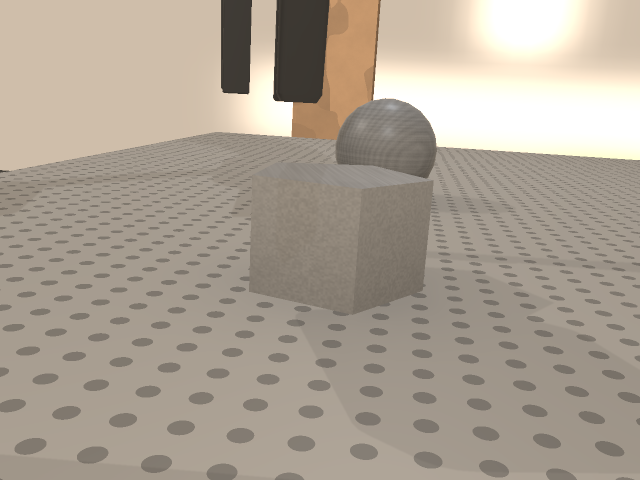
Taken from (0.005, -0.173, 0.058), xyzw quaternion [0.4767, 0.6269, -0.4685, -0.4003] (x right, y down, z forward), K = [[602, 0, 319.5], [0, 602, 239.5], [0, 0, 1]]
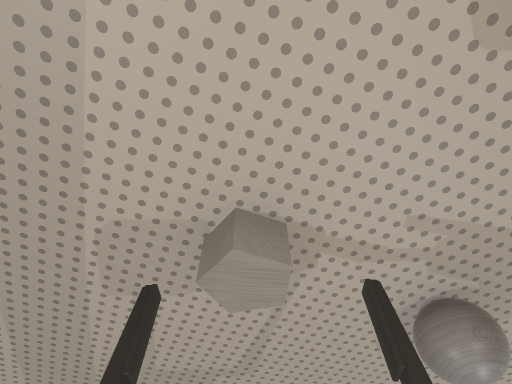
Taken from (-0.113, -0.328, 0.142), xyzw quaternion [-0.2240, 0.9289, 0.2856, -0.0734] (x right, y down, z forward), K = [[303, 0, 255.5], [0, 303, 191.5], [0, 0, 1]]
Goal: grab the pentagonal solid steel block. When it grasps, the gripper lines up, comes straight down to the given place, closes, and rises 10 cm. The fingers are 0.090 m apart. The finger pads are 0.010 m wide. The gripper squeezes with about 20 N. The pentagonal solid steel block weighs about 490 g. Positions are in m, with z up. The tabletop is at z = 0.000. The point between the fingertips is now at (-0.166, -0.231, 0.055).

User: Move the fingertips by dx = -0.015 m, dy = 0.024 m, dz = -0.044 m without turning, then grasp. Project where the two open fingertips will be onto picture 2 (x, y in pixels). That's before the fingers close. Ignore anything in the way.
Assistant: (189, 260) and (336, 256)

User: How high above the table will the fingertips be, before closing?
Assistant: 0.011 m

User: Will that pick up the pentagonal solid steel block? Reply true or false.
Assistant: true
